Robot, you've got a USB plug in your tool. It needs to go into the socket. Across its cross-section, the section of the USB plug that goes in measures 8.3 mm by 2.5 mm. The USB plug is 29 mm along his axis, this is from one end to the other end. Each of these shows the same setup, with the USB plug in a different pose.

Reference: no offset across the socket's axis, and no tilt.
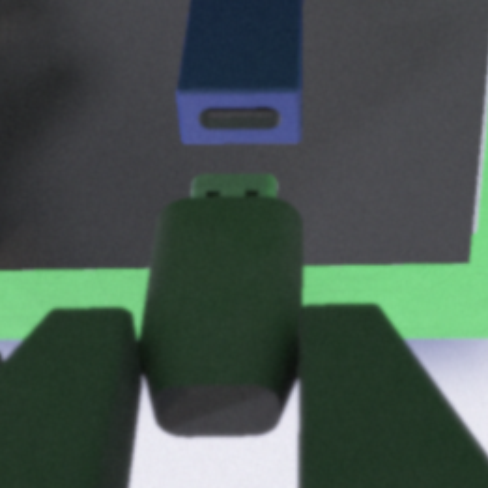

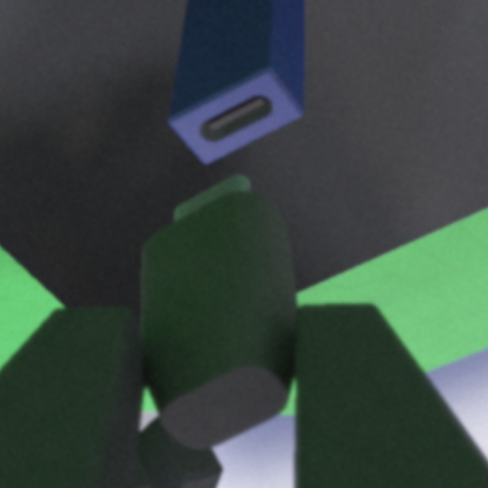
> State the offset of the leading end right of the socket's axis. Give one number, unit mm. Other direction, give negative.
-2

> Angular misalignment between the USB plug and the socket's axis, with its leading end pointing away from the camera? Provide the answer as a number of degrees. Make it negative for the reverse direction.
5

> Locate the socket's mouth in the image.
(235, 119)

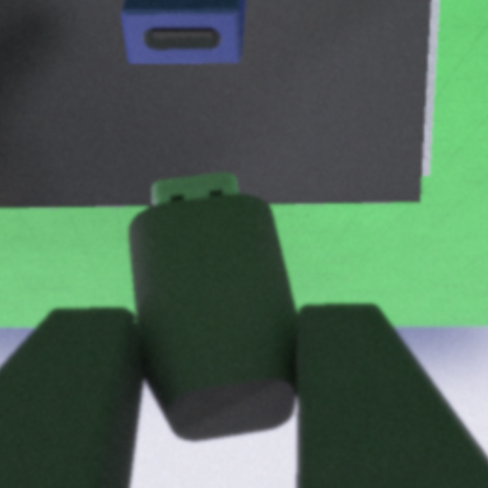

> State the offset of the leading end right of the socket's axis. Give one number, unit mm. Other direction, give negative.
3

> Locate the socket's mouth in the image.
(181, 38)

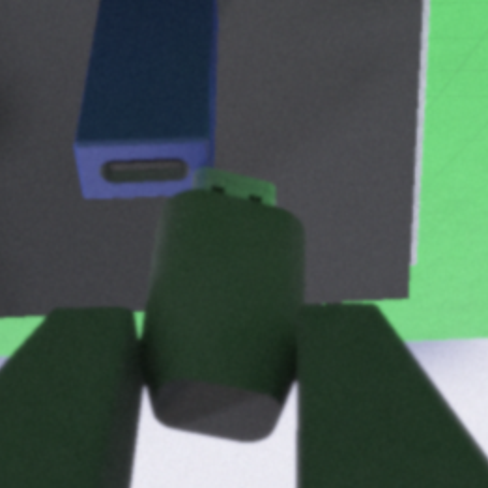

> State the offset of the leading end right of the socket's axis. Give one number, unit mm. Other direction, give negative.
9

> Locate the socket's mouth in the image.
(144, 170)
